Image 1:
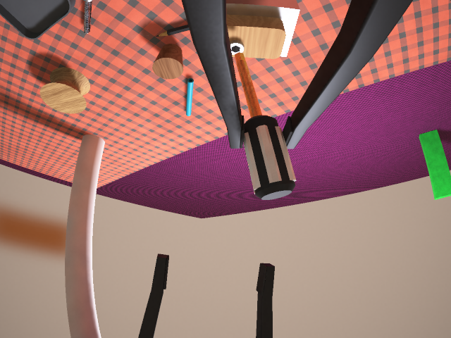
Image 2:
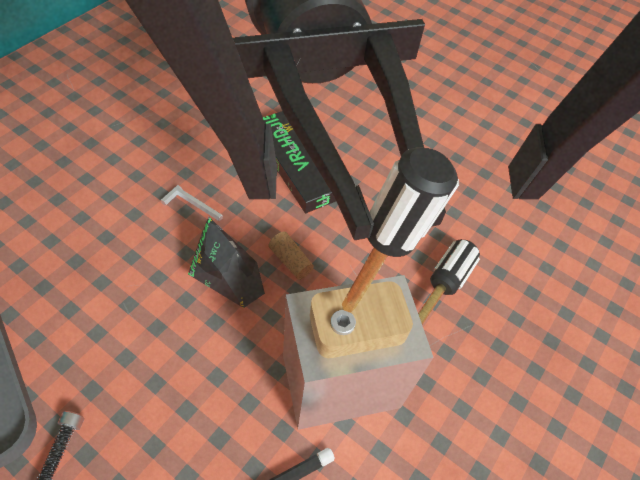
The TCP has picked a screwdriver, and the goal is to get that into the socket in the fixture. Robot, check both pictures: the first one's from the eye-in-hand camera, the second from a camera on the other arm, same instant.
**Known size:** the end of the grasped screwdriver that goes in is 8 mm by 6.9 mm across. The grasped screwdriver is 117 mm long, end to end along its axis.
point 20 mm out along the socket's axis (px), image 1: [236, 65]
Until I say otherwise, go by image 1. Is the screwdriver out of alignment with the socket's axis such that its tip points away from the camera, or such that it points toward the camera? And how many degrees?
toward, 0.8 degrees
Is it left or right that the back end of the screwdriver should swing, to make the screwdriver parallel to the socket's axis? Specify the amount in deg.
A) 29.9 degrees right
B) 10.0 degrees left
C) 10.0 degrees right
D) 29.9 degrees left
B
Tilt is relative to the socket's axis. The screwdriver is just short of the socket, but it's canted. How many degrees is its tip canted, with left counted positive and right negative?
+10.0°
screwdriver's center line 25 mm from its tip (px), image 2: [361, 284]
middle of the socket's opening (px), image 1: [235, 49]
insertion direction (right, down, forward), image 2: [-0.07, 0.56, 0.83]
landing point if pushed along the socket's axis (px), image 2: [345, 315]
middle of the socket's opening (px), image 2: [343, 320]
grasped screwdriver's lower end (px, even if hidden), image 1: [238, 55]
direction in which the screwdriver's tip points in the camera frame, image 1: [-0.17, -0.92, 0.36]
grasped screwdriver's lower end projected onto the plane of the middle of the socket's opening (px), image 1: [238, 46]
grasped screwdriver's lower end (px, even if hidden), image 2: [348, 306]
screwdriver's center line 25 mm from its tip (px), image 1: [245, 76]
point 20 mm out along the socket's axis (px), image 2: [347, 304]
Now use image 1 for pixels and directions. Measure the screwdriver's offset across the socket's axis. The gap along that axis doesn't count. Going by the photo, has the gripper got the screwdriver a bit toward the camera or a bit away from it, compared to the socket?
A bit toward the camera, 2.8 mm.
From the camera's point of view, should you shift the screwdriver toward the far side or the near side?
The far side
